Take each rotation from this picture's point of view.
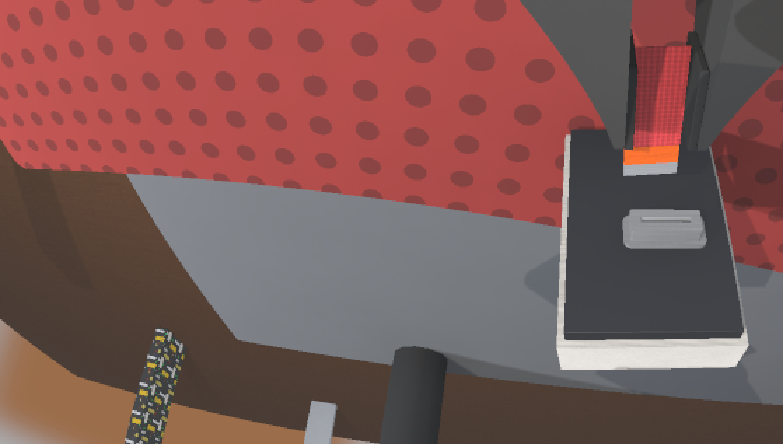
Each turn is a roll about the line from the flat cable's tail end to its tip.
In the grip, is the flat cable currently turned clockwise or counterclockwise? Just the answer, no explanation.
Counterclockwise
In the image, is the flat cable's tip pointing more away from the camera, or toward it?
Away
